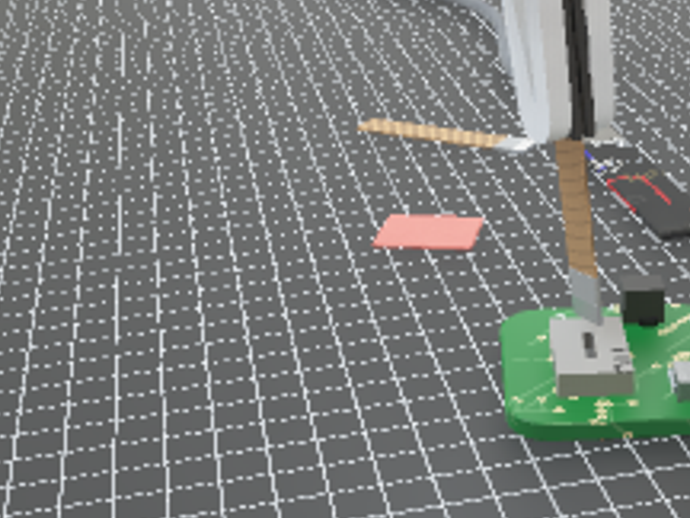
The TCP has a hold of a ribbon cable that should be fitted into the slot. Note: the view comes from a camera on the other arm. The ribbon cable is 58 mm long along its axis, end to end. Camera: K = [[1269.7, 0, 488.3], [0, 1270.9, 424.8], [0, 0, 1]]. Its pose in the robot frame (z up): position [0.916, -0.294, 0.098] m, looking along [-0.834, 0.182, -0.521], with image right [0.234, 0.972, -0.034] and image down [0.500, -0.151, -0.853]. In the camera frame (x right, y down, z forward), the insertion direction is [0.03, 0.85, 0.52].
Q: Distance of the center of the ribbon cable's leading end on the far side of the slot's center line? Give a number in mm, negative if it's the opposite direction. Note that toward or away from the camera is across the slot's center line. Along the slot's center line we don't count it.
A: 7.0
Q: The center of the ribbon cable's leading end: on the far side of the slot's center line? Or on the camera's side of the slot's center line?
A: far side
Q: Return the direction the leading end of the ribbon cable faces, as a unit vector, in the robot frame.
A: [0.12, 0.08, -0.99]
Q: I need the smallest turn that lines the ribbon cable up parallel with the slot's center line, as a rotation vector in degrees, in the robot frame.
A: [-4, 7, 0]
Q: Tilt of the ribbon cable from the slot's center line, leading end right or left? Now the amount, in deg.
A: right, 6°
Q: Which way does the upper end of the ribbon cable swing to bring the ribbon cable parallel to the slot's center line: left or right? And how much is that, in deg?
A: right, 6°
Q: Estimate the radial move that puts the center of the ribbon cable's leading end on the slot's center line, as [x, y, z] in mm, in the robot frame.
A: [6.8, -1.8, 0.0]
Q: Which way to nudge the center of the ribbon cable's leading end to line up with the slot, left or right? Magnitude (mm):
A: right, 0.3 mm
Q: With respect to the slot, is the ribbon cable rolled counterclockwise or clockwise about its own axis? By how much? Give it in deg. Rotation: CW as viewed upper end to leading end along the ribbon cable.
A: Can't tell exactly from this view: probably between 19° counterclockwise and 49° counterclockwise. I'd look again from closer, or from another side.
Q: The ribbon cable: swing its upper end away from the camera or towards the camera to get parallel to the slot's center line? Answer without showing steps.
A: towards
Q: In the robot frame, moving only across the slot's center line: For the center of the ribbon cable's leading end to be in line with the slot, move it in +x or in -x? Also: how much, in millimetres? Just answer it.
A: +x, 6.8 mm
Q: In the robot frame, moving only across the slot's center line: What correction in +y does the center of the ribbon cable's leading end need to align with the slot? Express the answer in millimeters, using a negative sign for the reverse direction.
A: -1.8
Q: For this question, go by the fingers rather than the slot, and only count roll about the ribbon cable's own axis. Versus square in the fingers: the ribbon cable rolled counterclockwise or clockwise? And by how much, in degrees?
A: Unclear from this view: somewhere between 22° clockwise and 8° counterclockwise. A closer look or another angle would help.
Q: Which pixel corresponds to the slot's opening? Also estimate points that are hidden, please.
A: [589, 344]
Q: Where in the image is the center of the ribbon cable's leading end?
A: [588, 318]
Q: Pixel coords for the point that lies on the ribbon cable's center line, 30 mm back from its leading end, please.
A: [572, 173]
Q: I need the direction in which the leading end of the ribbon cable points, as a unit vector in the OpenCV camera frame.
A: [0.14, 0.89, 0.43]
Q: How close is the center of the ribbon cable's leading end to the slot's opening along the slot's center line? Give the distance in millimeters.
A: 2.0 mm
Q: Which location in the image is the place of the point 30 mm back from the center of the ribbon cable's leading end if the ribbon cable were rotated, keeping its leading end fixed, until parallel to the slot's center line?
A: [589, 176]
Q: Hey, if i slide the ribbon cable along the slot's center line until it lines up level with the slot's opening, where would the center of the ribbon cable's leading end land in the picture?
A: [588, 327]
